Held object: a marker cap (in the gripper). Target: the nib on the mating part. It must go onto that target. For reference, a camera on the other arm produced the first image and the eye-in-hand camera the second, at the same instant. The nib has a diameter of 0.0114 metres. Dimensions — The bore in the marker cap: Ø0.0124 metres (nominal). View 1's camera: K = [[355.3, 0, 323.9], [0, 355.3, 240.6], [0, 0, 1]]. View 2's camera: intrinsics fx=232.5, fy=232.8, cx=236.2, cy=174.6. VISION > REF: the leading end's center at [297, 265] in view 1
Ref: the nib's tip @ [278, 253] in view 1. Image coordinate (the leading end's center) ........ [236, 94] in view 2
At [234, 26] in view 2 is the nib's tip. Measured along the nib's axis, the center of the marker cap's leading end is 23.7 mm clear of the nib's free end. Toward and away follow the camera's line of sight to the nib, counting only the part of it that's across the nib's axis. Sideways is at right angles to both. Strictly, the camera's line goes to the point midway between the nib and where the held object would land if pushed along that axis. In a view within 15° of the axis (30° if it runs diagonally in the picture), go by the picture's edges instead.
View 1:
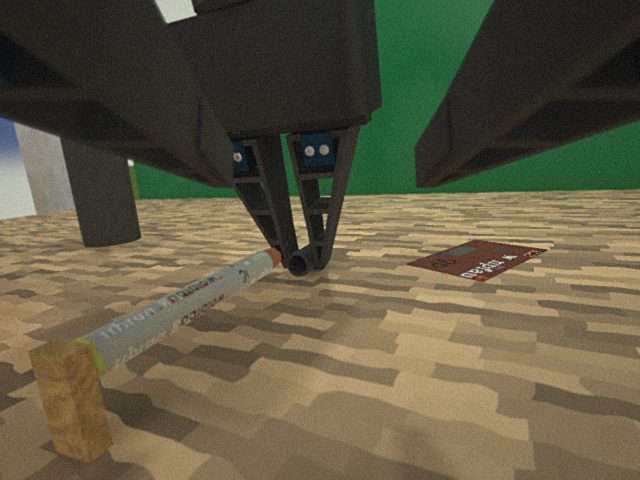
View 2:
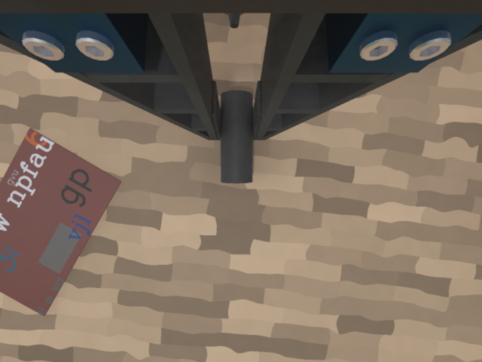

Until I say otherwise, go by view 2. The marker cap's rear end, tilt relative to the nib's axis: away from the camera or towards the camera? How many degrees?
0 deg
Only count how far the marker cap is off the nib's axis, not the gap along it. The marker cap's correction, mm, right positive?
-1.0 mm
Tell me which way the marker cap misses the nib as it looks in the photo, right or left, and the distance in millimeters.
Right, 1.0 millimeters
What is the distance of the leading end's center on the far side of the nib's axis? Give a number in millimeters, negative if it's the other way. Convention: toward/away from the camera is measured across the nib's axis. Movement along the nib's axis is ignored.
13.8
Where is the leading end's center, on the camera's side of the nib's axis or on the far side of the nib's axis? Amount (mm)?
Far side, 13.8 mm
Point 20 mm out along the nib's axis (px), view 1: [294, 245]
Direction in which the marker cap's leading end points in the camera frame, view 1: [-0.36, 0.23, -0.90]
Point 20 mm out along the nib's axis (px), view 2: [234, 76]
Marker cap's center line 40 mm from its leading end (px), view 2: [236, 178]
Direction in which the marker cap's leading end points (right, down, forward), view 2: [0.00, -1.00, -0.06]
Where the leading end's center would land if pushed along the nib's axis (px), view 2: [236, 43]
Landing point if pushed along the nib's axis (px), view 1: [279, 277]
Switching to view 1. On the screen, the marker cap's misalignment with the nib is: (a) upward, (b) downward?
(b) downward
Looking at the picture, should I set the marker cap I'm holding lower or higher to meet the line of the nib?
higher
